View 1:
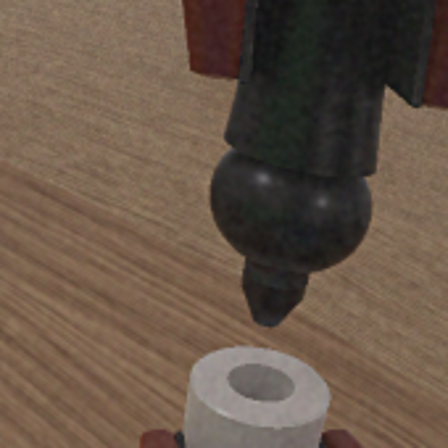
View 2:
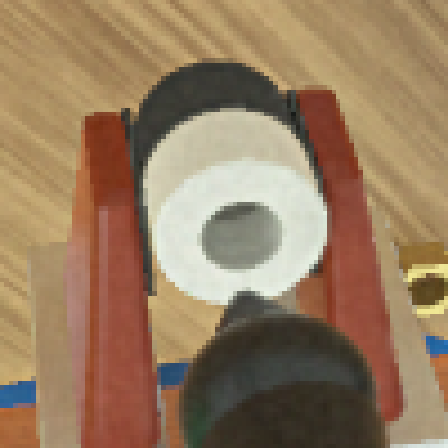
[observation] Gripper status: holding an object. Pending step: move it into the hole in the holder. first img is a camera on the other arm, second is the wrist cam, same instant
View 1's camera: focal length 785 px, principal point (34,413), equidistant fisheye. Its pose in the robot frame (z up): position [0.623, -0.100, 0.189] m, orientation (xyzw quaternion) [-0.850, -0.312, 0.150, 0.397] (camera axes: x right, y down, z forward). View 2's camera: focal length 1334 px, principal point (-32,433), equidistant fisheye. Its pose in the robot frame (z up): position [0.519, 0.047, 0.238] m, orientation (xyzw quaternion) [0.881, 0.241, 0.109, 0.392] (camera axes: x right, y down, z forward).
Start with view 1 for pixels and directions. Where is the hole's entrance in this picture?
(261,382)
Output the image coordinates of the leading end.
(265,320)
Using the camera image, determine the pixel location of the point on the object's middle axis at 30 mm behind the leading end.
(310,91)
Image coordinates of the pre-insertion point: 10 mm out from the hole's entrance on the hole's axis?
(272,318)
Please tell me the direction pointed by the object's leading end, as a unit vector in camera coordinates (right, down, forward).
[-0.05, 0.81, 0.58]
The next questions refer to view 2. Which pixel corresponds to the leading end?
(244,303)
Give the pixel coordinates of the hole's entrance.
(241,236)
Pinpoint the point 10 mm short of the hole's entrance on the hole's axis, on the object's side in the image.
(256,291)
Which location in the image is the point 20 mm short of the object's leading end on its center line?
(286,433)
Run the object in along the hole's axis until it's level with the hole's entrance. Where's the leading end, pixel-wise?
(230,246)
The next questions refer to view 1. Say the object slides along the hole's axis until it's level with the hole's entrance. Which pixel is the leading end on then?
(254,386)
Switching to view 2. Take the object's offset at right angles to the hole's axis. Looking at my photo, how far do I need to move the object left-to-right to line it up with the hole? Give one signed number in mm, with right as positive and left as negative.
+1 mm
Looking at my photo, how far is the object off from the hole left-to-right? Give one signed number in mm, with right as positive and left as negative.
-1 mm
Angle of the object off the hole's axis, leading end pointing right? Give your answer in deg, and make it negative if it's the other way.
-3
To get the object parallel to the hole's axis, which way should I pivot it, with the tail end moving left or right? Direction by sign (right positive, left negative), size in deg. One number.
-3
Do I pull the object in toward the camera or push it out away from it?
Pull it in toward the camera, 1 mm.
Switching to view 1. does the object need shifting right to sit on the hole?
yes
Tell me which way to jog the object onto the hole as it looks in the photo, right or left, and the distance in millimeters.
Right, 1 millimeter
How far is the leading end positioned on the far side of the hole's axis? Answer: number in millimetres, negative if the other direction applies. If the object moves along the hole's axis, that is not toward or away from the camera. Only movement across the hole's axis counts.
-2
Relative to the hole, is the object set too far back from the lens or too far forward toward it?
Too far forward toward the lens, 2 mm.
